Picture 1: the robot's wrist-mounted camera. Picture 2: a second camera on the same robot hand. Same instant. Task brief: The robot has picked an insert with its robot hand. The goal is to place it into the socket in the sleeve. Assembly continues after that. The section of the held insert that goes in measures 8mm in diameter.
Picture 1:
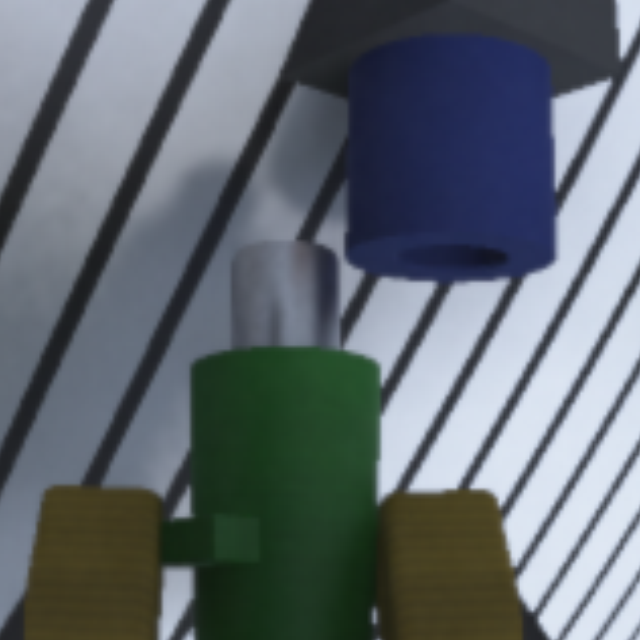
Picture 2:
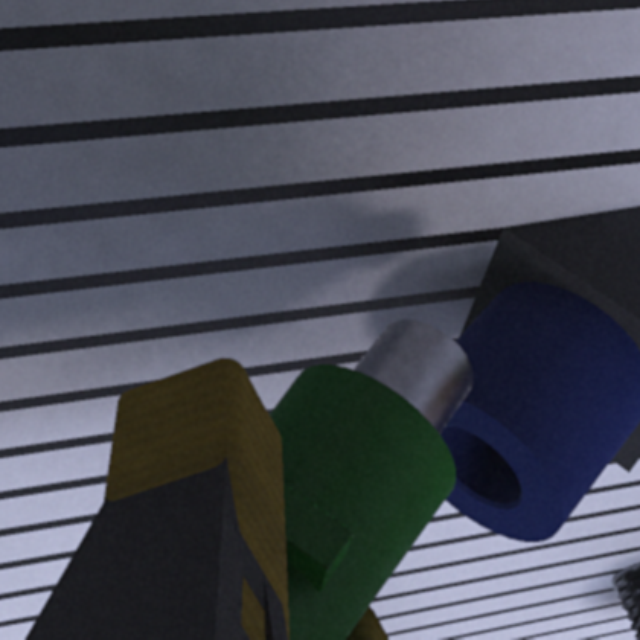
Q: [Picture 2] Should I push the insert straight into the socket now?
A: No. Tilt the insert's back end 5° left and 2° farther from the camera, pivoting on its tip. Move the insert 8.3 mm right and 9.3 mm farther from the camera. Then slide it straight in.
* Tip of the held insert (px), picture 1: (285, 257)
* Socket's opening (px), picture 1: (450, 259)
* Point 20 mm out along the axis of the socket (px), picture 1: (446, 529)
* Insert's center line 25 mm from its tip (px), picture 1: (284, 601)
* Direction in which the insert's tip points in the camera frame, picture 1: [0.01, -0.92, 0.39]
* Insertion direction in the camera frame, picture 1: [0.05, -0.95, 0.30]
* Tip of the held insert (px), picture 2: (429, 356)
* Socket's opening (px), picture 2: (475, 467)
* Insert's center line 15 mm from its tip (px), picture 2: (324, 499)
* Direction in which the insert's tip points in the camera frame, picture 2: [0.58, -0.59, 0.56]
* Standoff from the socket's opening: 0.5 mm
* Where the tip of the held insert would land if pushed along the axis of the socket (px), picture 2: (433, 352)
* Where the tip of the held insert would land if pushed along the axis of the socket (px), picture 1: (285, 250)
